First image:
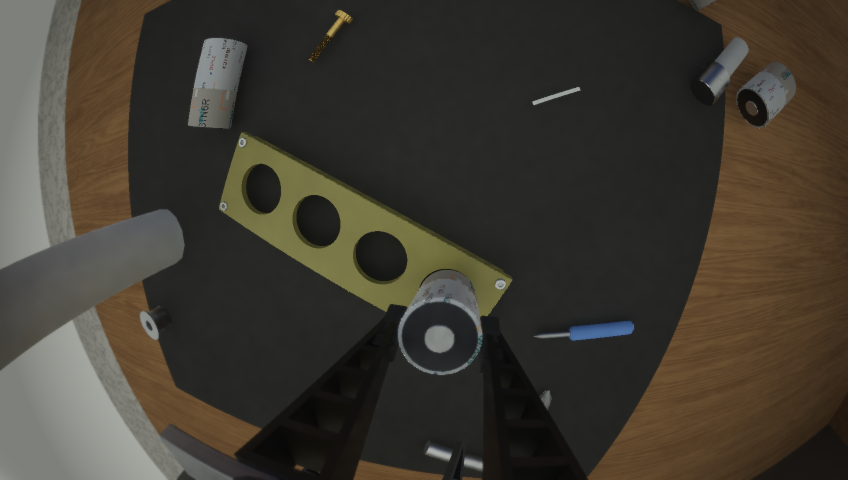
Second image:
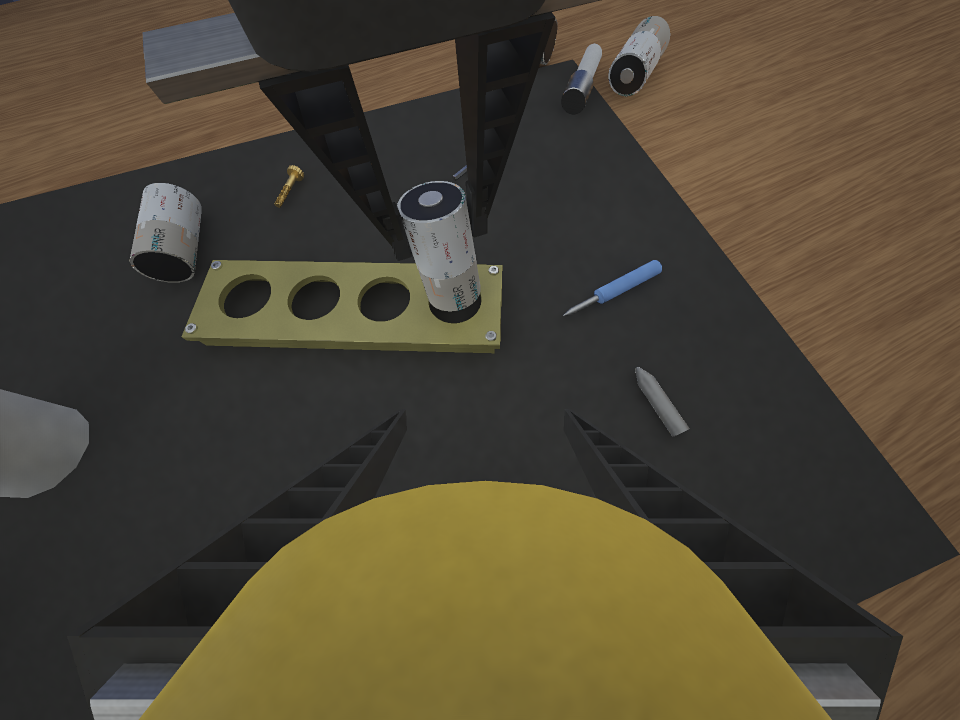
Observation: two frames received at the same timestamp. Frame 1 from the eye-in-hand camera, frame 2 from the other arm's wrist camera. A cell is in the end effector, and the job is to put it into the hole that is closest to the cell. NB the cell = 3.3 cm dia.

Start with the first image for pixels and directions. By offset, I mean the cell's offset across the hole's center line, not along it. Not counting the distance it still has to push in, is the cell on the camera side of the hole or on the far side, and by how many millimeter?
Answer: On the camera side, 1.6 mm.
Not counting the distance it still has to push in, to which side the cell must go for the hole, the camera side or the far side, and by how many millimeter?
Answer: To the far side, 1.6 mm.
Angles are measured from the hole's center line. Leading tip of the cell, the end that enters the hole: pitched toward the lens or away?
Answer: Away
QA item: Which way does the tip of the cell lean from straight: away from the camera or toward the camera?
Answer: The tip leans 11° away from the camera.
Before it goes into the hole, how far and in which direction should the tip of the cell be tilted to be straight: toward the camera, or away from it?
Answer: 11° toward the camera
